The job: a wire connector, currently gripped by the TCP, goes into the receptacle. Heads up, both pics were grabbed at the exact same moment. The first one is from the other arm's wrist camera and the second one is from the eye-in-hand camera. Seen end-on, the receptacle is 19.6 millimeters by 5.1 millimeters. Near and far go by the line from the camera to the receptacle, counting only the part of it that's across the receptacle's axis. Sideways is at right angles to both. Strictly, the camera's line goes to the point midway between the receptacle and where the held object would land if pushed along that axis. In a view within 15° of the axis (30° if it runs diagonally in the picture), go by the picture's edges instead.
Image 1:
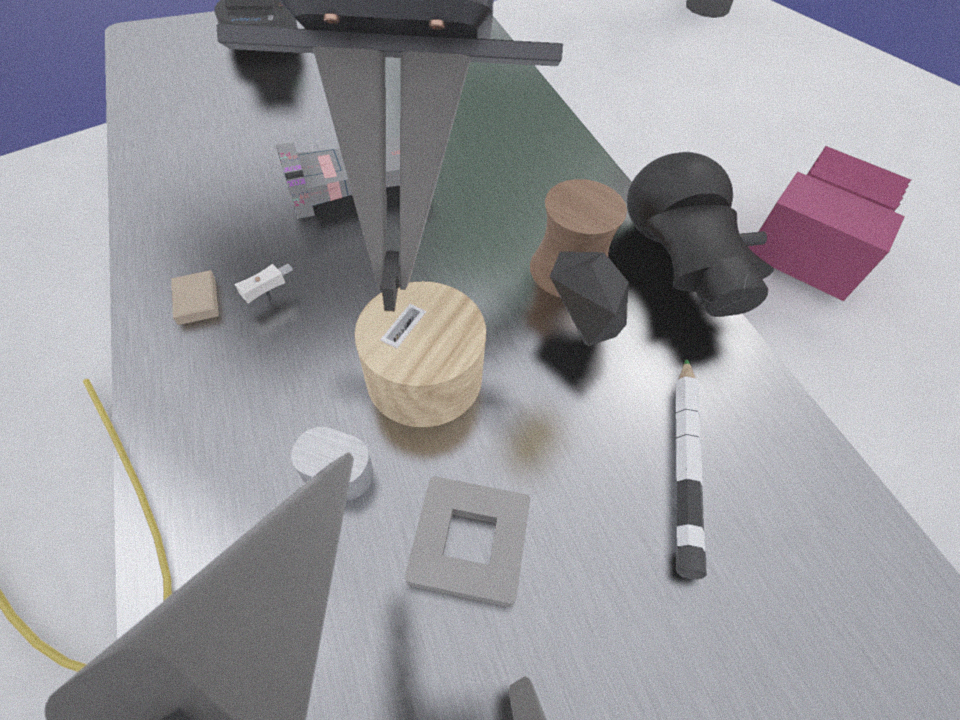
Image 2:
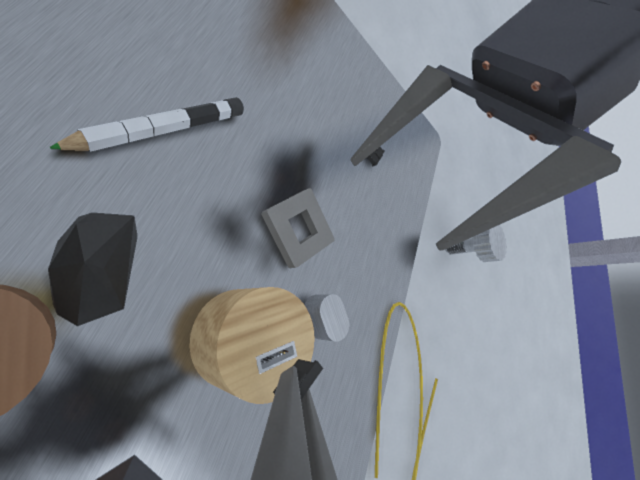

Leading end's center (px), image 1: [392, 294]
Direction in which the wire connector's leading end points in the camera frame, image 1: [-0.07, 0.57, 0.82]
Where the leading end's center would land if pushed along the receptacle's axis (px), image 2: [274, 373]
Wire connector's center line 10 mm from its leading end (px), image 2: [300, 381]
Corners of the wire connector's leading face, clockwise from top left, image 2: [298, 358], [303, 364], [277, 398], [272, 391]
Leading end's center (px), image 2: [288, 377]

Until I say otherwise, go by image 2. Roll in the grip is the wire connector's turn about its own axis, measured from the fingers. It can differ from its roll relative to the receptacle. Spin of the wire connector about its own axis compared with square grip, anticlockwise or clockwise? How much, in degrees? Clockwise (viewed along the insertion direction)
0°
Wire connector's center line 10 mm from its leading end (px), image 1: [390, 277]

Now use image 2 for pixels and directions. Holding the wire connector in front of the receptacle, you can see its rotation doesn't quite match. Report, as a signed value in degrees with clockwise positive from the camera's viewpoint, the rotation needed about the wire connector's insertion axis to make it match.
+28 degrees

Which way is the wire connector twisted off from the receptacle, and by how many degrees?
Counterclockwise, 28°
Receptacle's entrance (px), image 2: [278, 356]

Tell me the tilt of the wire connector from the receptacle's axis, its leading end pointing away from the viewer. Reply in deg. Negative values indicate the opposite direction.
2

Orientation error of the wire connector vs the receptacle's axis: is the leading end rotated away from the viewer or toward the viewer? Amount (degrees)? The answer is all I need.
Away, 2°
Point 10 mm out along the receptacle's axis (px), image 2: [289, 359]

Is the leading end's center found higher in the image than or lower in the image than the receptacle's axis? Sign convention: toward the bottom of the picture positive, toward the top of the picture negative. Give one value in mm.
8
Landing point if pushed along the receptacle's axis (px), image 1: [394, 312]
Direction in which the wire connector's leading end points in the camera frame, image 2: [-0.61, 0.16, 0.77]
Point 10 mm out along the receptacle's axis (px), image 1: [401, 309]
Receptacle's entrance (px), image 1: [403, 324]
